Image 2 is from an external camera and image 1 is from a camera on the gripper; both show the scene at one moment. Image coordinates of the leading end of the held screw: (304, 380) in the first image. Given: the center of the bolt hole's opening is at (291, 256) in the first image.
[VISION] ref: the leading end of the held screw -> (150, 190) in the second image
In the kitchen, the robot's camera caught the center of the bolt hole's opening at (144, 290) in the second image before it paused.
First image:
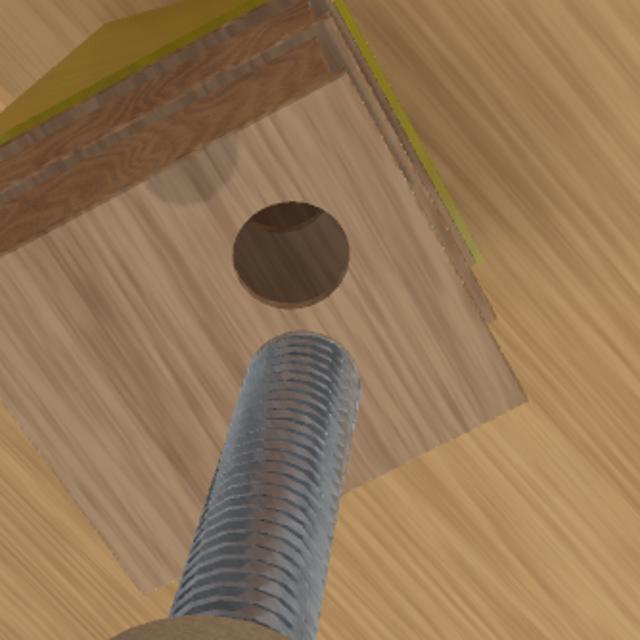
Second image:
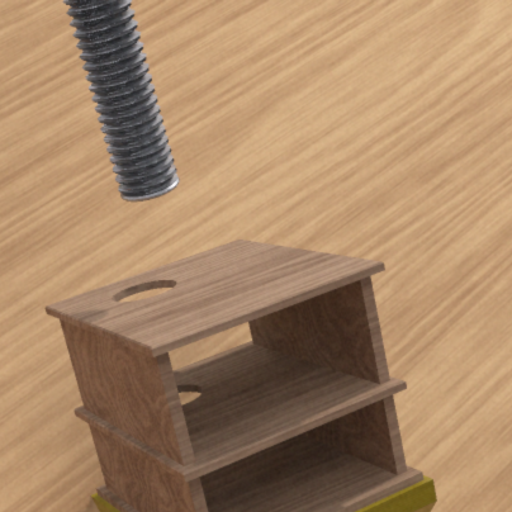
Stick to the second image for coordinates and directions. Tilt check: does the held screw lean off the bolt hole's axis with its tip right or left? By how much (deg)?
1.9 deg right
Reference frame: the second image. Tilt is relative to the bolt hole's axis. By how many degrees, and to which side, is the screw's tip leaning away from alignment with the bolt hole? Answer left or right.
1.9 degrees, right
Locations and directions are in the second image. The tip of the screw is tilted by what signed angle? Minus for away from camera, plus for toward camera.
-9.7°
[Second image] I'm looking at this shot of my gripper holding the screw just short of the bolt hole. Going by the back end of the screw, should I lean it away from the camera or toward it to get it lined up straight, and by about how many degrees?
Away from the camera, 9.7°
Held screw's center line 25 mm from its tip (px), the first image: (282, 470)
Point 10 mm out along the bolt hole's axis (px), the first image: (295, 283)
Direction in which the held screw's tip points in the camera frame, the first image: [0.05, -0.40, 0.92]
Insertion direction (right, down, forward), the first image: [-0.12, -0.41, 0.90]
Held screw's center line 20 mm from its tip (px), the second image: (129, 114)
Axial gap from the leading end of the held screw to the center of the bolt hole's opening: 25 mm
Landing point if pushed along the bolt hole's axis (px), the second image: (173, 283)
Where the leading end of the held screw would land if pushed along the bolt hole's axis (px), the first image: (294, 303)
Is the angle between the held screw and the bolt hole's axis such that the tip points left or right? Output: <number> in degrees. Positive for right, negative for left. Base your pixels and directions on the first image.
9.7
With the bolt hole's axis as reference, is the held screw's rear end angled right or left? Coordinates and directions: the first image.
Left
